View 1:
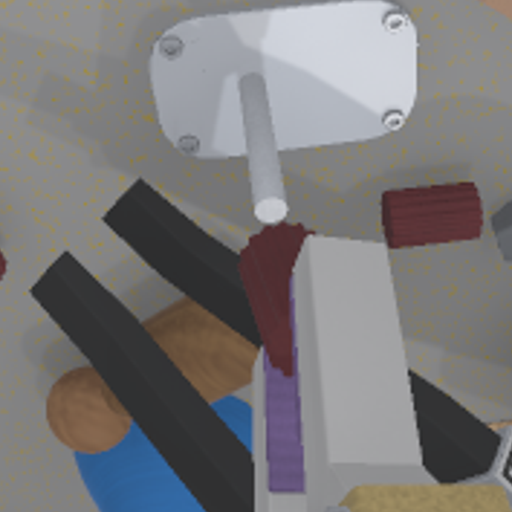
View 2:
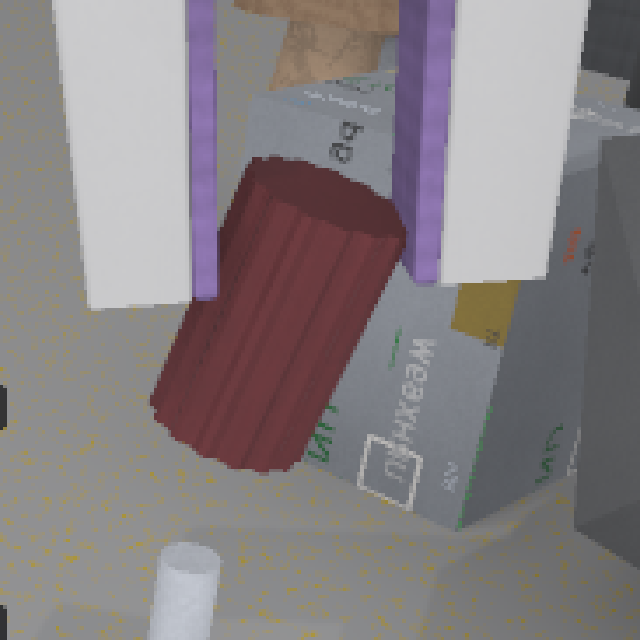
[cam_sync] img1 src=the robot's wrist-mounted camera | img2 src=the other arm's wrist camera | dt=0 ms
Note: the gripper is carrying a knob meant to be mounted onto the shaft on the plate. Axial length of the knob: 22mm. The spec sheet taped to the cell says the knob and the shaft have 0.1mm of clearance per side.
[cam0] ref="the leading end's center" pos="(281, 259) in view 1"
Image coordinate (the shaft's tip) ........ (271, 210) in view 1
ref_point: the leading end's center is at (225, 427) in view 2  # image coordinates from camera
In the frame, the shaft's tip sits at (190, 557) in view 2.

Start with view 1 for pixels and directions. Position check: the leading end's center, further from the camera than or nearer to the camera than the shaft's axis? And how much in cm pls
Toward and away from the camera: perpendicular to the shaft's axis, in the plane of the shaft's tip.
nearer, 0.12 cm
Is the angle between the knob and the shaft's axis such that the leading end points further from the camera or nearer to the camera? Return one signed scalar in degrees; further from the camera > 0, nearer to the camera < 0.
12
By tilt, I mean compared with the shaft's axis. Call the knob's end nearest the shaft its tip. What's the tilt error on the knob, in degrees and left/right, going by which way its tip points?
8° left
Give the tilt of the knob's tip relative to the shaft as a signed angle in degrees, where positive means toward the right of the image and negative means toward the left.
-8°
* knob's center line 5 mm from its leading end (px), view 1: (288, 276)
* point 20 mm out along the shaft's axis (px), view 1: (284, 295)
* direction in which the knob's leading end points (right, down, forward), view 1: [-0.24, -0.46, 0.86]
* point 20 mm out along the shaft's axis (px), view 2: (222, 355)
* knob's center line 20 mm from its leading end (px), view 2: (319, 218)
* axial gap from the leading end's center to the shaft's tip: 1.34 cm
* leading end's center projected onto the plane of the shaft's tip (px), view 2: (204, 558)
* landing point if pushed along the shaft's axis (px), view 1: (272, 205)
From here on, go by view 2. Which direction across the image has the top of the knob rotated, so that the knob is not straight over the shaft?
Right
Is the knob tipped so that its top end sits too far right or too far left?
right
